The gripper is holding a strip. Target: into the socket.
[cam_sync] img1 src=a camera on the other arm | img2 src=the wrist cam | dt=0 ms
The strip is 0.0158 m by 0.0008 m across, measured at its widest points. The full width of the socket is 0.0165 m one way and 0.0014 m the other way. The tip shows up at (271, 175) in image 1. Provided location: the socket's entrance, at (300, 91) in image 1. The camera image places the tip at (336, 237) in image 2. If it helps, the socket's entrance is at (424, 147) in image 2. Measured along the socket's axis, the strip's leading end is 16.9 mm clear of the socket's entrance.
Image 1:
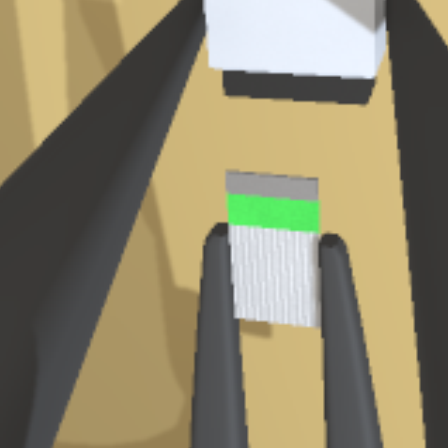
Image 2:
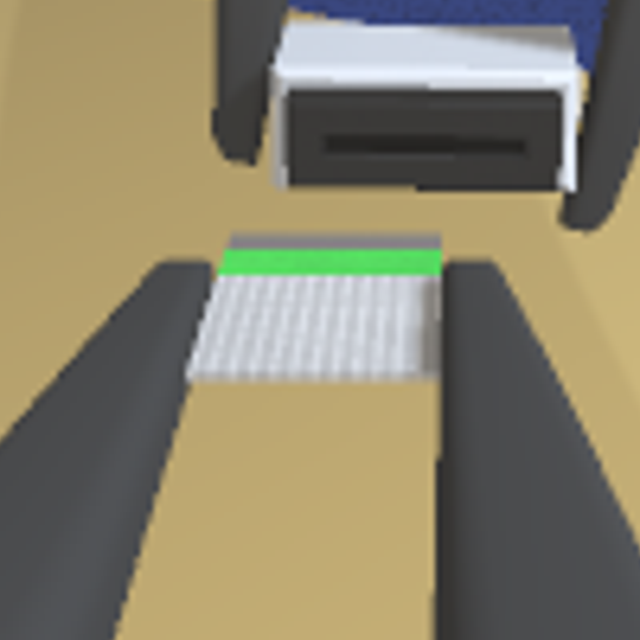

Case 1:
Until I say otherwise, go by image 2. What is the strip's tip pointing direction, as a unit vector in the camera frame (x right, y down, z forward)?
[0.00, -0.30, 0.95]
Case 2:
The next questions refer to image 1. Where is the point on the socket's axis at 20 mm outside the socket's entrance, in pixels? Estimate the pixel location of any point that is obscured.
(305, 203)
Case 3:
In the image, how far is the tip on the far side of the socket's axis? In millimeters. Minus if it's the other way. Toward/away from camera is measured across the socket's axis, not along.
4.2
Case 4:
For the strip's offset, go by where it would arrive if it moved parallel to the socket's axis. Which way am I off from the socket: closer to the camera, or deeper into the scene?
Deeper into the scene.
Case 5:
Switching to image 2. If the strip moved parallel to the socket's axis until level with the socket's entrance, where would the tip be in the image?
(347, 176)
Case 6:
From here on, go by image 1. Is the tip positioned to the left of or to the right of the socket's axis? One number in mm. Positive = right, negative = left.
-5.4
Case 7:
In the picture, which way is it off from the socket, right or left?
left
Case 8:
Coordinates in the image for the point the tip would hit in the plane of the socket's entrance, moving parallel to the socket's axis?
(266, 82)
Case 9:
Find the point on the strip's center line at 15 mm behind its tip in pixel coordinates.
(275, 252)
